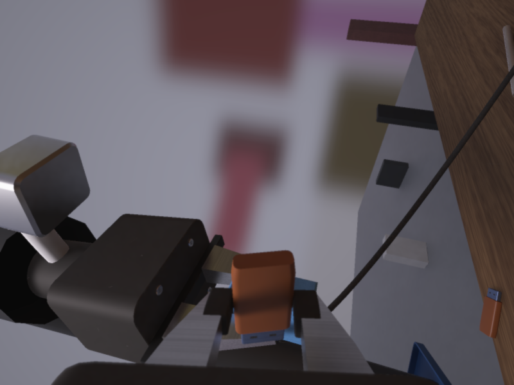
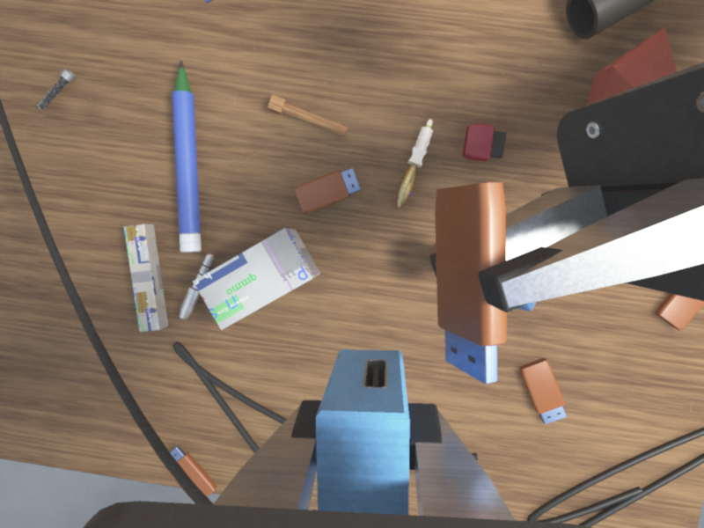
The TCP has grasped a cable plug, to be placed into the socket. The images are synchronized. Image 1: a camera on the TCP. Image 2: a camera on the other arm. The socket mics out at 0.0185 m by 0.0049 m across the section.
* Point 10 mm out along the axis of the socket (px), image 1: (275, 278)
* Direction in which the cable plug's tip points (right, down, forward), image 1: [0.00, 0.83, 0.56]
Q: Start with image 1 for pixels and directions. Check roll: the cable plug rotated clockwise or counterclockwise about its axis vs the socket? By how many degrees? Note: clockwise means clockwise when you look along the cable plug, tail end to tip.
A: 24° counterclockwise
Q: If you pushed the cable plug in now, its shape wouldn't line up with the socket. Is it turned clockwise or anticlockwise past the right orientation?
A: It's turned anticlockwise past it.
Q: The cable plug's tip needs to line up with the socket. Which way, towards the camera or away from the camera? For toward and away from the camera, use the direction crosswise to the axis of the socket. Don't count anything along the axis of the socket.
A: Away
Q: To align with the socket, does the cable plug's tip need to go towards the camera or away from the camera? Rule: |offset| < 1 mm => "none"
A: Away
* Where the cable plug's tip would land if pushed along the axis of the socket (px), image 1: (262, 338)
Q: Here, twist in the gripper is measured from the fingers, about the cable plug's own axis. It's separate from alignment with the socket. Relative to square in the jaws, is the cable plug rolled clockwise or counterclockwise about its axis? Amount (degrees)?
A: 10° counterclockwise
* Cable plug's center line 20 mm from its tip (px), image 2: (468, 294)
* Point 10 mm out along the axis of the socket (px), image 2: (375, 335)
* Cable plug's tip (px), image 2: (469, 370)
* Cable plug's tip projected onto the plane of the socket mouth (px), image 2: (469, 373)
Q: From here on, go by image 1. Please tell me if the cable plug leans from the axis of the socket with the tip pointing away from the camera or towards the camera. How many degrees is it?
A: 2° towards
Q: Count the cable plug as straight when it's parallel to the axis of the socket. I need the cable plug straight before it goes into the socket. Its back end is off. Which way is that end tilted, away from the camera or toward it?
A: Away from the camera.
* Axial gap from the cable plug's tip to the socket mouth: 0.9 mm
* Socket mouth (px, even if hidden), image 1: (275, 291)
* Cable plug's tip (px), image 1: (262, 337)
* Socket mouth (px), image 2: (375, 372)
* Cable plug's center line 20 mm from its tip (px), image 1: (262, 308)
